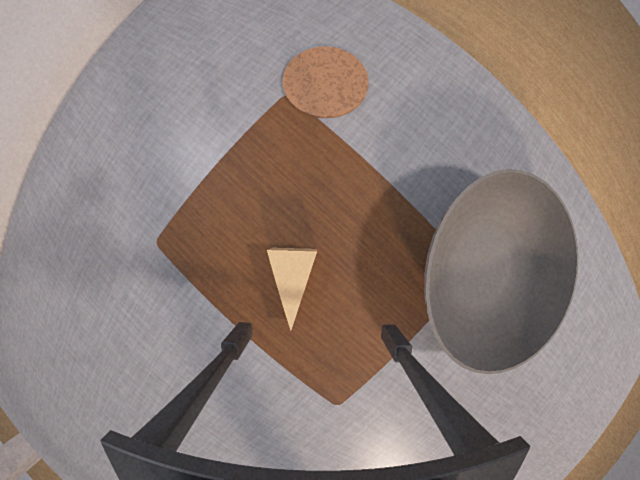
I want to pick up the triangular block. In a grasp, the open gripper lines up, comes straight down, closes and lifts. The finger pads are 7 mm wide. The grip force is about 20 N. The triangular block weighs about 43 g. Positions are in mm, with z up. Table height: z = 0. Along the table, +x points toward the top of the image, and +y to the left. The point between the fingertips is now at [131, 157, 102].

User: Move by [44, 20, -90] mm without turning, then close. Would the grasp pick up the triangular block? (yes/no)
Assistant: yes
